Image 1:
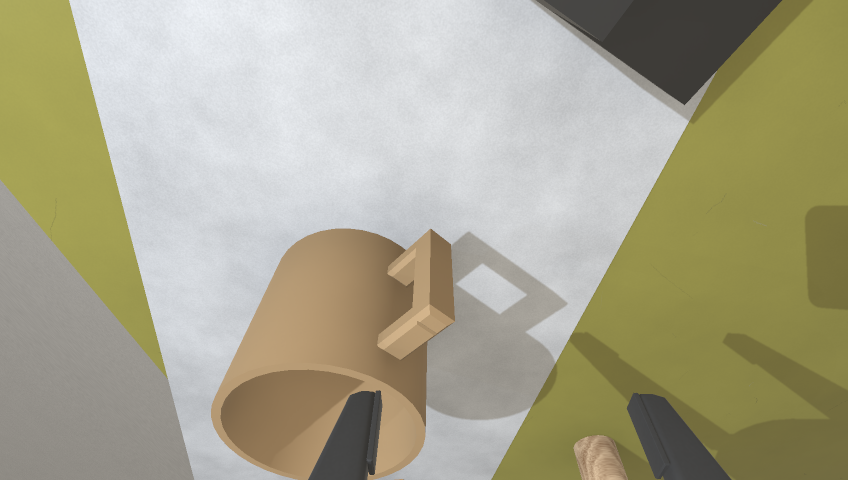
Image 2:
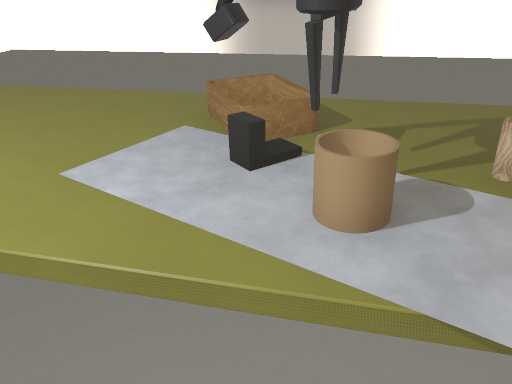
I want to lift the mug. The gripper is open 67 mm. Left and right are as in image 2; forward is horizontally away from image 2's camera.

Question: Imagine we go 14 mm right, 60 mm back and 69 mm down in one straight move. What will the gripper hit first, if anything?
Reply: The mug
